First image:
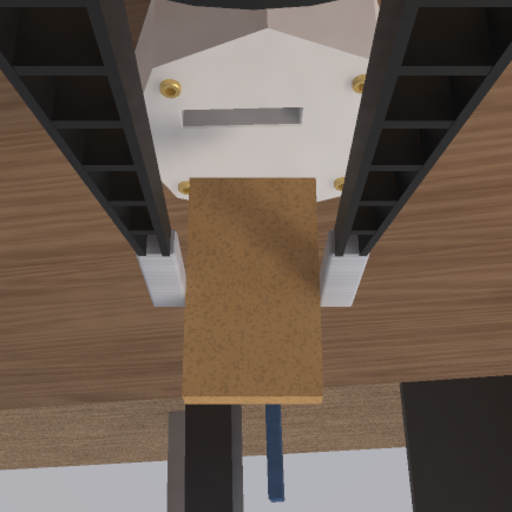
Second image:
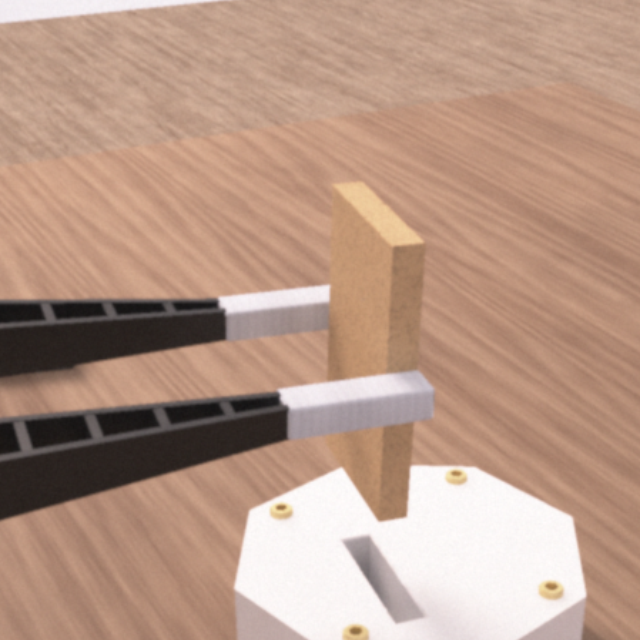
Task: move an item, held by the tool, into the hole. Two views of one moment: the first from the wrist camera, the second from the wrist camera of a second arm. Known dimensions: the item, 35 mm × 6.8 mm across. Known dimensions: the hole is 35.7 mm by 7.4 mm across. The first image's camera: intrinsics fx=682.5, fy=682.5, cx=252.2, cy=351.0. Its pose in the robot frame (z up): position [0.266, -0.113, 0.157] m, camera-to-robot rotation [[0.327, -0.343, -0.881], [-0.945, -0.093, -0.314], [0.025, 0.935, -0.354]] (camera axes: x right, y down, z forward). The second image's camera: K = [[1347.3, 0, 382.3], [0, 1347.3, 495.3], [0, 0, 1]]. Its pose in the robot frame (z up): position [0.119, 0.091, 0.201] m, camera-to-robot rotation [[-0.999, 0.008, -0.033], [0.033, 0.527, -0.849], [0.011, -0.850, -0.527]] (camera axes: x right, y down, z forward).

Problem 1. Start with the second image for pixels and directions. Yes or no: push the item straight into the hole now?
No. Tilt the item's back end 2 degrees left, pivoting on its leading end. Shift the item 4.2 mm right and 1.3 mm towards the camera. Then slide it straight in.
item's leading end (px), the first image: [252, 183]
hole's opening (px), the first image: [241, 118]
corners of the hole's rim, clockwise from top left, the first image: [180, 111], [301, 108], [299, 124], [183, 127]
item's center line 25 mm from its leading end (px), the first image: [252, 263]
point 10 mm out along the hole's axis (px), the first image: [241, 145]
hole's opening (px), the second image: [382, 576]
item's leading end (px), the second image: [364, 479]
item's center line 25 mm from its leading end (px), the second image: [369, 381]
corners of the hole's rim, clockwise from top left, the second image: [341, 539], [370, 534], [426, 615], [395, 622]
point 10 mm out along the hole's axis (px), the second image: [382, 540]
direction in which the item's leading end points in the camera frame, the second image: [-0.05, 0.84, 0.54]
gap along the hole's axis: 25.7 mm
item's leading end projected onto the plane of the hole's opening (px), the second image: [364, 572]
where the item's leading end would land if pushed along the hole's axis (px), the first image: [250, 110]
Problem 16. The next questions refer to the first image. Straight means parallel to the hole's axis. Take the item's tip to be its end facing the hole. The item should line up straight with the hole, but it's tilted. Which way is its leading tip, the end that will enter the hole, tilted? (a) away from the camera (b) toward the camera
b
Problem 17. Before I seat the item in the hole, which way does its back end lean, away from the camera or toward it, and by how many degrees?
Away from the camera, by 2 degrees.
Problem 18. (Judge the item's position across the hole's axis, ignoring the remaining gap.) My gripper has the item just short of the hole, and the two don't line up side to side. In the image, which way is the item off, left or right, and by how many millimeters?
Right, 2.8 mm
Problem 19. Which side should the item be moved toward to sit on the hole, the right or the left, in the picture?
left
